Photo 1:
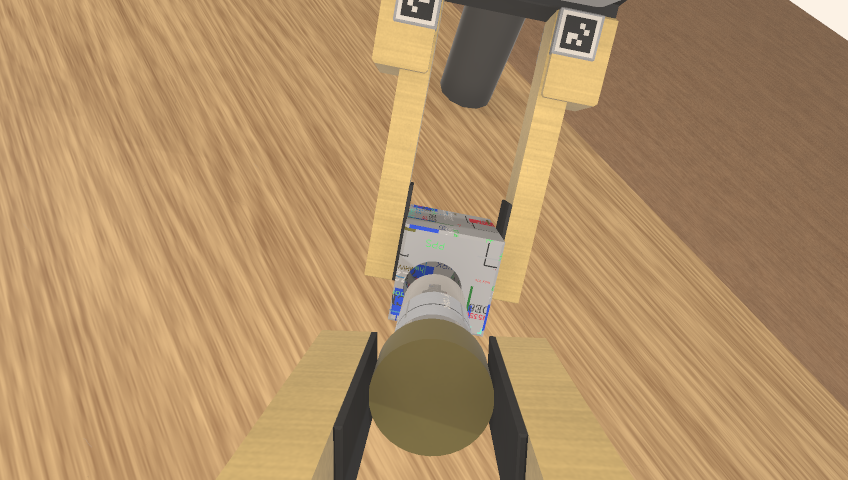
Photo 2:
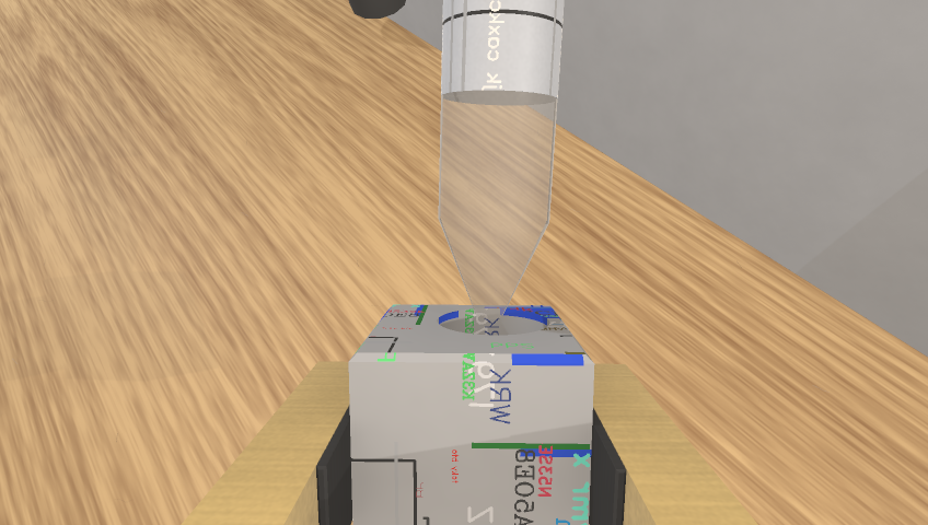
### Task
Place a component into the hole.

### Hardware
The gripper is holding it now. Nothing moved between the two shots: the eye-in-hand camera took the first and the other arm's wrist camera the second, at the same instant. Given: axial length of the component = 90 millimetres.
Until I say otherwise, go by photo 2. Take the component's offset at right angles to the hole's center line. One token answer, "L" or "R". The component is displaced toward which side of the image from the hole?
L
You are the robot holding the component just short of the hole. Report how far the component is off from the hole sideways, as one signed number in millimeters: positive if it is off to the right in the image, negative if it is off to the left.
-0.9 mm
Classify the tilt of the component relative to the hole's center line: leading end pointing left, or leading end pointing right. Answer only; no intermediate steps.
left
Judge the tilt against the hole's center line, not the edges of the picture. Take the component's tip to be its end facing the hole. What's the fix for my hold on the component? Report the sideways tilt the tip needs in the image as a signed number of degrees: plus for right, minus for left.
1.9°
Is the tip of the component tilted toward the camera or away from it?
away
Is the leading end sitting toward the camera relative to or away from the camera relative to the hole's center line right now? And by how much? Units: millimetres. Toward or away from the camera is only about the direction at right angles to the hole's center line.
toward, 0.6 mm
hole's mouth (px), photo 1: (432, 289)
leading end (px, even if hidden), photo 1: (434, 289)
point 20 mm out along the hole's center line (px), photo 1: (432, 307)
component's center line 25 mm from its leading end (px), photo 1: (434, 308)
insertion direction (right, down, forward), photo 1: [0.01, -0.23, 0.97]
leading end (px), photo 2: (489, 315)
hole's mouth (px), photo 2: (493, 320)
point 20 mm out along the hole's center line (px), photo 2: (494, 226)
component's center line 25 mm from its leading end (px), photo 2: (494, 197)
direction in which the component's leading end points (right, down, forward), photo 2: [-0.03, 0.98, 0.19]
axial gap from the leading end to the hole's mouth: 1.2 mm
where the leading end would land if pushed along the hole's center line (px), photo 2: (489, 320)
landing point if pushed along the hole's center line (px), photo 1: (434, 288)
